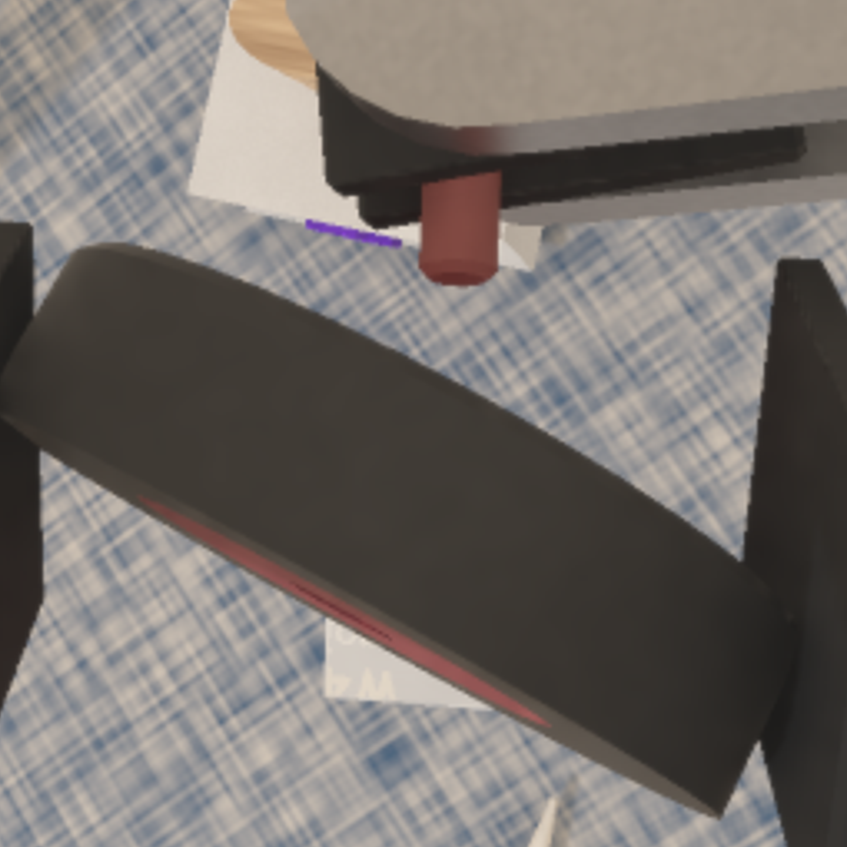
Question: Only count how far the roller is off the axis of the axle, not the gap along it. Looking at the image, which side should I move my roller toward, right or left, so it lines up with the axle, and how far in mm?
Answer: Right, 1 mm

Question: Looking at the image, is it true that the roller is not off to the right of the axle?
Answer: Yes

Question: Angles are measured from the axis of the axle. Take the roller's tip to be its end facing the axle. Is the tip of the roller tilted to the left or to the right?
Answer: The tip is tilted to the right.

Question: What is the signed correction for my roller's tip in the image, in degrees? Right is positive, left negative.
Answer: -25°
